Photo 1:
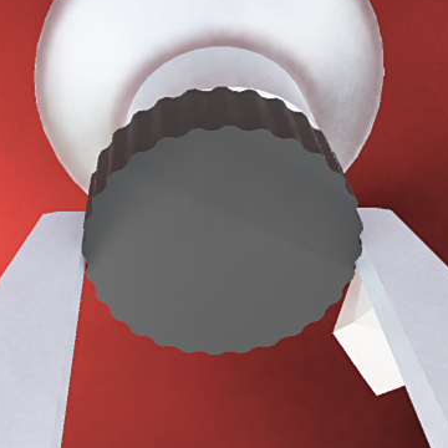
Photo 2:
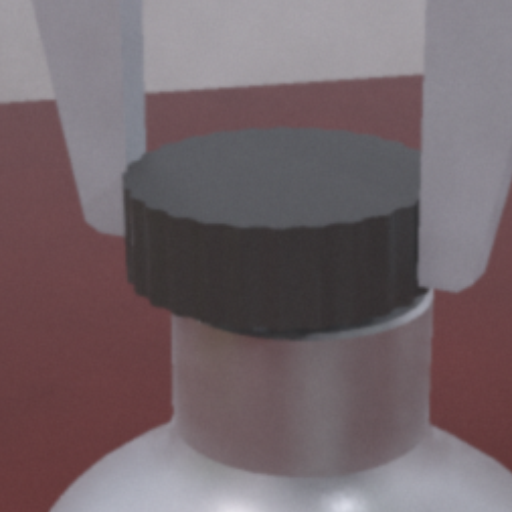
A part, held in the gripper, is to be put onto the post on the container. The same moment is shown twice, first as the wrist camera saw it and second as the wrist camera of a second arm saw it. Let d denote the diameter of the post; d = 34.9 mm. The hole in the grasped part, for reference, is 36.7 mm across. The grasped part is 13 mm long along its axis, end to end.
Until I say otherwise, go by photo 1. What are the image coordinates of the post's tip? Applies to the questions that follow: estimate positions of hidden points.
x=227, y=186
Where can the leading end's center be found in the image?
x=215, y=202
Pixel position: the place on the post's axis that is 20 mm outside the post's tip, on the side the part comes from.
x=240, y=259
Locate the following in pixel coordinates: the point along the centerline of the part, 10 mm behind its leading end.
x=220, y=238
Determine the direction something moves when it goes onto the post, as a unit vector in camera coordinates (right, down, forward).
[-0.01, -0.46, 0.89]
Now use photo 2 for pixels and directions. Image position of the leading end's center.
x=281, y=267
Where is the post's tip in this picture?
x=301, y=283
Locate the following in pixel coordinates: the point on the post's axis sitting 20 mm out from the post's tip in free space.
x=302, y=138
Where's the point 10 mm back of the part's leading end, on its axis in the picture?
x=280, y=195
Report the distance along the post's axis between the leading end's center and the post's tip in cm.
0.25 cm
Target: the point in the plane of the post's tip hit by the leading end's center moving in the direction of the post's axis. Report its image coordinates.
x=281, y=284
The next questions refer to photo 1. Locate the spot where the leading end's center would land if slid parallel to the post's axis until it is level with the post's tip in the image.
x=213, y=194
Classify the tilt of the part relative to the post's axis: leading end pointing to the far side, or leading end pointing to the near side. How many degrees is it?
1 degree to the near side
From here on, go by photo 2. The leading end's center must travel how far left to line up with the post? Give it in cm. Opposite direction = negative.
-0.26
